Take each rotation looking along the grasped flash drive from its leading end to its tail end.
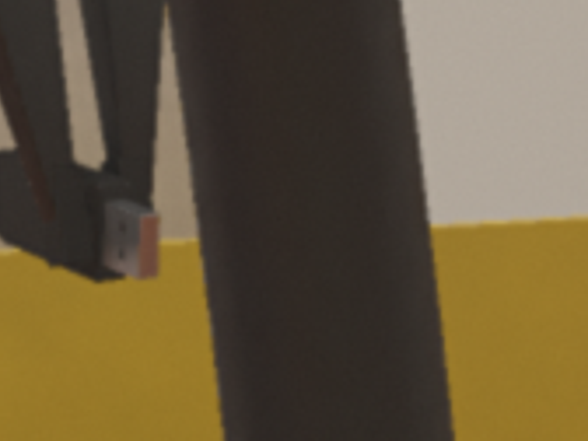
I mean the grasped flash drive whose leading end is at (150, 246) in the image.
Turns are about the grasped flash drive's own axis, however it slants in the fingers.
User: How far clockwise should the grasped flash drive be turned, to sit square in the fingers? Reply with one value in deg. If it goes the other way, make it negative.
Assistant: 0
